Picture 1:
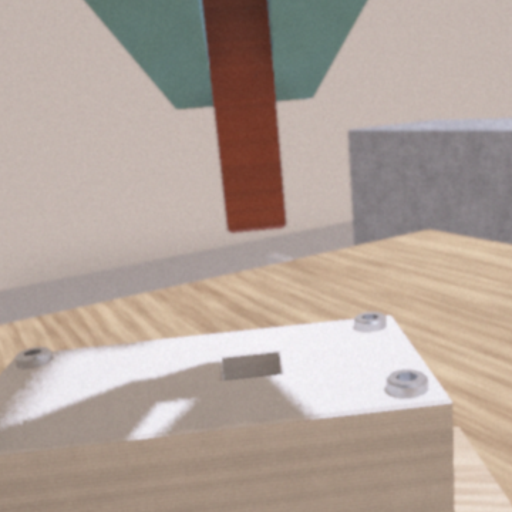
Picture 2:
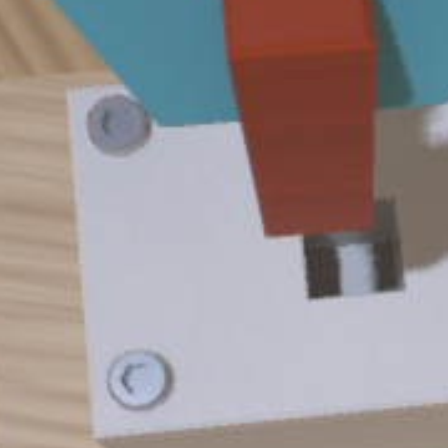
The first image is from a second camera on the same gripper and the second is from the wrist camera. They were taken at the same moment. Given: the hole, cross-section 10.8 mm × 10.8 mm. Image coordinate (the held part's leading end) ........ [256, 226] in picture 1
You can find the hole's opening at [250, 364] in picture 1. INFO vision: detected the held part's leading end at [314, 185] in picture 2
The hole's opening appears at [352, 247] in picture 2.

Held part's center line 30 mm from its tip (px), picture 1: [238, 42]
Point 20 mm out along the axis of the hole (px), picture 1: [239, 256]
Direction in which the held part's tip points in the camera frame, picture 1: [0.08, 0.96, 0.26]
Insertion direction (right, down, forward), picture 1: [0.08, 0.96, 0.26]
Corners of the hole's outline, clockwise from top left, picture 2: [298, 205], [395, 196], [406, 289], [308, 298]
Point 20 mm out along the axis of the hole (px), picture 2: [350, 181]
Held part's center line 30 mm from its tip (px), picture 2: [299, 33]
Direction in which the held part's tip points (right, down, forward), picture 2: [-0.04, 0.15, 0.99]
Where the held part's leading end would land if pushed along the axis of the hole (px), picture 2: [322, 265]
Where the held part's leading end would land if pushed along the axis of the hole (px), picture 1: [269, 358]
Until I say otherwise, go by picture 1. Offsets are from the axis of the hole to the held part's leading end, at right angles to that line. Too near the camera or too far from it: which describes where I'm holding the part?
Too far from it.
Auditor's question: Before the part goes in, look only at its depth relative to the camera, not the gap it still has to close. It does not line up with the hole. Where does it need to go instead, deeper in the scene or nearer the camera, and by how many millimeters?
Nearer the camera, 1.8 mm
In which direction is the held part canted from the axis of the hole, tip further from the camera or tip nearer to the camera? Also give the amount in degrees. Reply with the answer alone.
0°
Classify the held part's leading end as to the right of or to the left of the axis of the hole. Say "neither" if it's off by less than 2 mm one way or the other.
Right
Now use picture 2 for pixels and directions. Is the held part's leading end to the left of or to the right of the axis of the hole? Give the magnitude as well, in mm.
Left, 3.4 mm
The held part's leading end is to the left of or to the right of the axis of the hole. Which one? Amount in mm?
Left, 3.4 mm
